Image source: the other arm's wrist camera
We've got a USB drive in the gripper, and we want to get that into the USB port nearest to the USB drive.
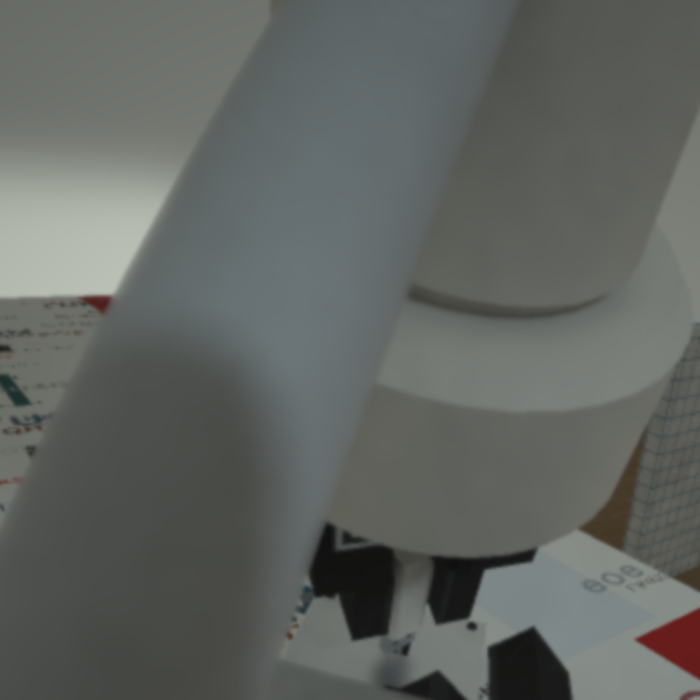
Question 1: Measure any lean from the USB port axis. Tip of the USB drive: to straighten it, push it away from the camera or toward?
Toward

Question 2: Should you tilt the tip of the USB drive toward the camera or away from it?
toward

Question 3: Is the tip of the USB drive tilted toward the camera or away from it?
away

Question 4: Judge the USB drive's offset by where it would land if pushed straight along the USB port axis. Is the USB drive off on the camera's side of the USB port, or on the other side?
the camera's side

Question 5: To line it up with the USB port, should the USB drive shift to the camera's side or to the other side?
the other side

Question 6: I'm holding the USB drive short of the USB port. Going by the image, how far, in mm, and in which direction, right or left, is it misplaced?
2.2 mm, left

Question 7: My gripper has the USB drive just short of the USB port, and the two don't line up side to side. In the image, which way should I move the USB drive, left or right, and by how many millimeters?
Right, 2.2 mm

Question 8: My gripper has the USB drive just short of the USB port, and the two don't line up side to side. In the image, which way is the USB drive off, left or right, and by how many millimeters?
Left, 2.2 mm

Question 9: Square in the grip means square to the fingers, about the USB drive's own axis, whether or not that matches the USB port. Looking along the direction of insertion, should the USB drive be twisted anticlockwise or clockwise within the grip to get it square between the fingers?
clockwise

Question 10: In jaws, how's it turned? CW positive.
-19°

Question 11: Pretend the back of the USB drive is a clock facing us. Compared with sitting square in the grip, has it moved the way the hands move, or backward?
It has moved backward, 19°.

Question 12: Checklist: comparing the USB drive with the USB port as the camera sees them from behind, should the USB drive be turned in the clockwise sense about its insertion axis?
No

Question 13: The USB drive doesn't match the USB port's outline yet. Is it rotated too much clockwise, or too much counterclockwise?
It's rotated too much clockwise.
